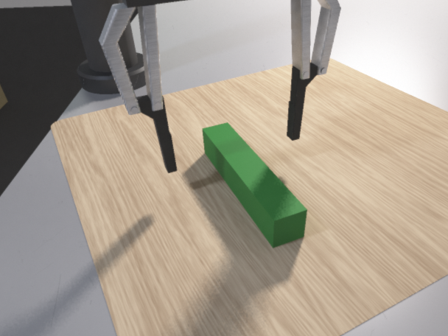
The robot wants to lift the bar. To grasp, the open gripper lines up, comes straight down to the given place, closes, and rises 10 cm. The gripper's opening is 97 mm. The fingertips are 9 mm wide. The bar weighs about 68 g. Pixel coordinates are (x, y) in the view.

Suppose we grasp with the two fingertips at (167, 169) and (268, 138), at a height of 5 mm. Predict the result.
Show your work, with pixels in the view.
Way in: clear.
The fingers overlap it by 20 mm from their tips.
Width at the pads: 23 mm
Once gripped, the pads press on it head-on.
Weight: about 68 g
Center of mass: (247, 176), 51 mm horizontally from the middle of where it's gripped
The pads can hold that.
Answer: It's held firmly, and lifts cleanly.
